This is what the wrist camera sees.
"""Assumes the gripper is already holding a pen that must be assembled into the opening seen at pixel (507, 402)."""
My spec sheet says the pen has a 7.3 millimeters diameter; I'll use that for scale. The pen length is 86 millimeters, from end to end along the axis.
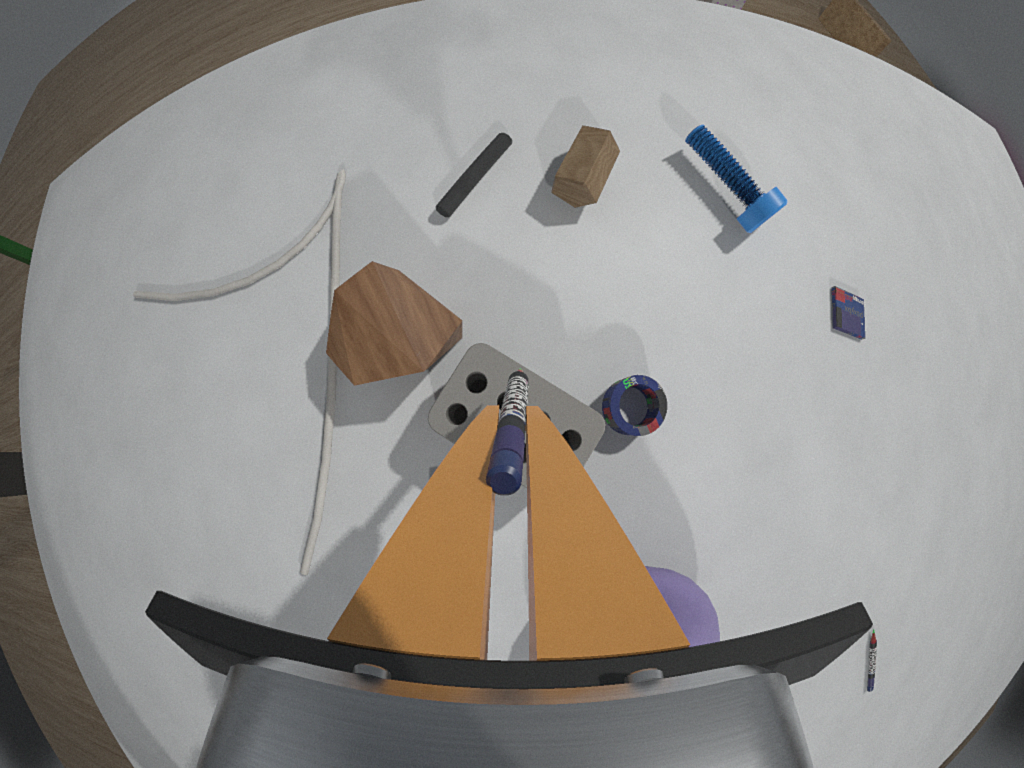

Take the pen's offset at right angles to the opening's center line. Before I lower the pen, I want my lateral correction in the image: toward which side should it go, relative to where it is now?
The left.
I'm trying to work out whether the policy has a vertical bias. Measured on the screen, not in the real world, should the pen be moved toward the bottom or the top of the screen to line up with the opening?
Bottom
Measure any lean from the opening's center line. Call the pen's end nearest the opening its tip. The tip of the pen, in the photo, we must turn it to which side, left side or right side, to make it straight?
left
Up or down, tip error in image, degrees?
Up 22.8°
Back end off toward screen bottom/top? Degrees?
Toward screen bottom, 22.8°
